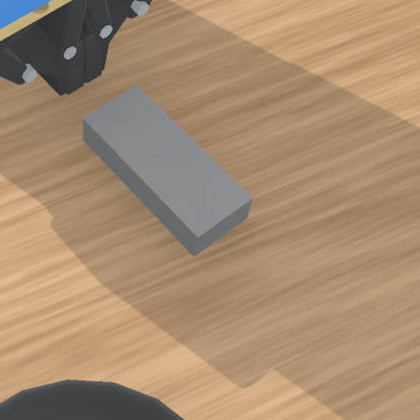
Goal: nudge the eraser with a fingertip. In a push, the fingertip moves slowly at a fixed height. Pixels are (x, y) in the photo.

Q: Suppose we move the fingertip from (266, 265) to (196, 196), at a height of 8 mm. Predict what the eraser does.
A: It slides along with almost no turn.
